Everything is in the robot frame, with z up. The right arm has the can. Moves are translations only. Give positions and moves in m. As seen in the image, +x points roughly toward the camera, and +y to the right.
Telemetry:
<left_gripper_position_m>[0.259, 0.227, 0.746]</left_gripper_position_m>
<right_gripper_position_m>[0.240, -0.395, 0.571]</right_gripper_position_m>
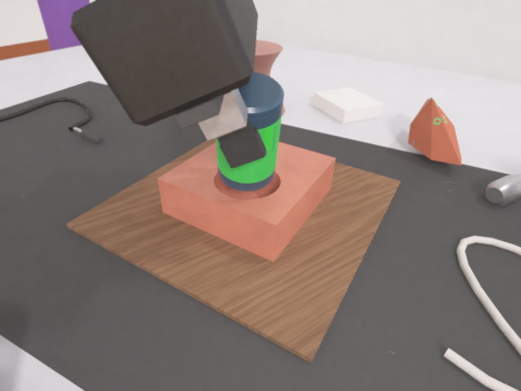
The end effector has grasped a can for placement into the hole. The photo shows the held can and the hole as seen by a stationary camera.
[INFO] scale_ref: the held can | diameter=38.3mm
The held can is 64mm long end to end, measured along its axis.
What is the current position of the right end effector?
[0.240, -0.395, 0.571]
